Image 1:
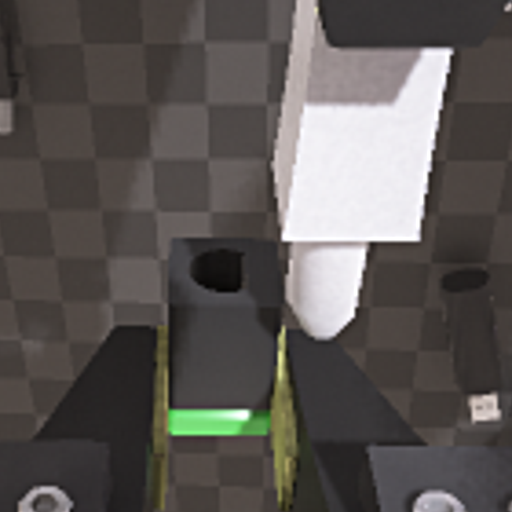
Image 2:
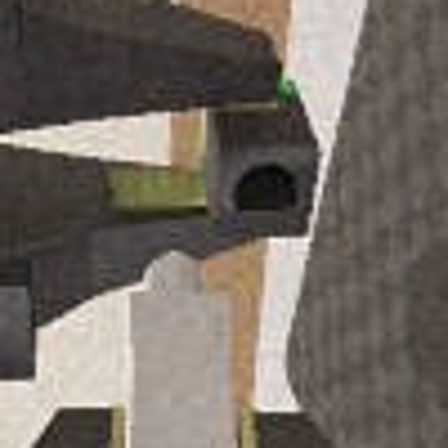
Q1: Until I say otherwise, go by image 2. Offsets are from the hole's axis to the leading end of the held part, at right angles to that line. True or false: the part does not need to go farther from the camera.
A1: True
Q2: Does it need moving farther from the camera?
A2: No.
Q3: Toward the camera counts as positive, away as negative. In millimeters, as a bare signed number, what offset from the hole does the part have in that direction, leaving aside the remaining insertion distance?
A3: -7.2
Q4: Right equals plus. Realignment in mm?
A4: 14.3 mm
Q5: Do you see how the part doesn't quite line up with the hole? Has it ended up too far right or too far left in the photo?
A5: It's ended up too far left.
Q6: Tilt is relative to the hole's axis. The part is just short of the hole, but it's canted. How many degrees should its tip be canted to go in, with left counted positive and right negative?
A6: +2.7°
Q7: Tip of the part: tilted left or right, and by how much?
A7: Right by 2.7°
